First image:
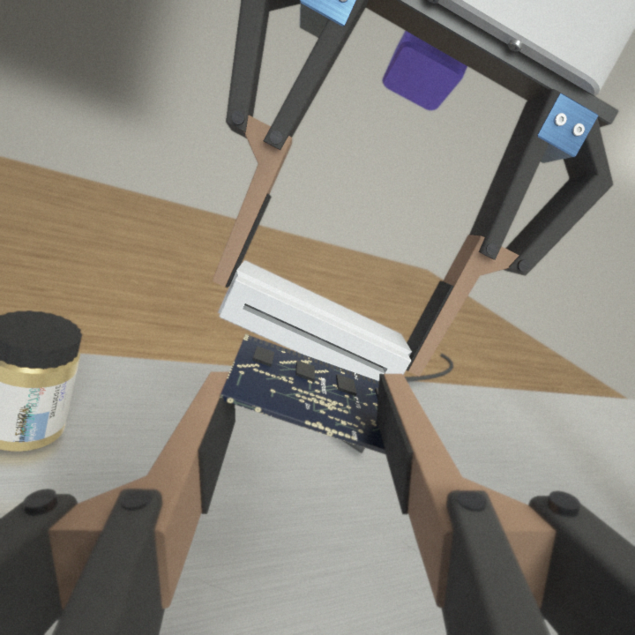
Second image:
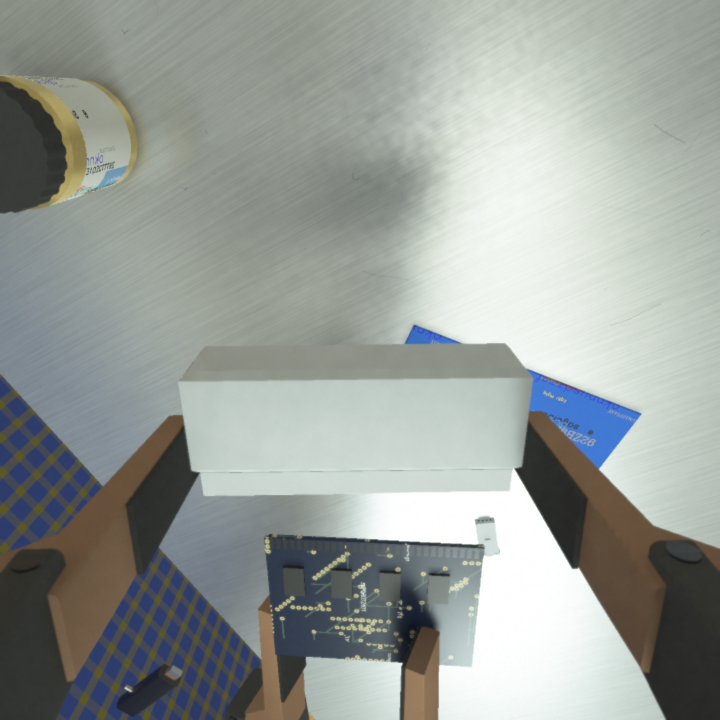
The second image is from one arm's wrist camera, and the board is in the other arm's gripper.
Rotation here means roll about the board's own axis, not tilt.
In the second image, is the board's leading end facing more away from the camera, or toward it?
Toward
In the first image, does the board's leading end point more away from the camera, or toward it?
Away
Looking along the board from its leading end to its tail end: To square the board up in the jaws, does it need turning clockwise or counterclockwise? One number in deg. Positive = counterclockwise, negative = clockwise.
-20
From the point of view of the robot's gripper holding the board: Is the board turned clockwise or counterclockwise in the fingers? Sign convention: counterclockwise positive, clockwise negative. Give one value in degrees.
-20
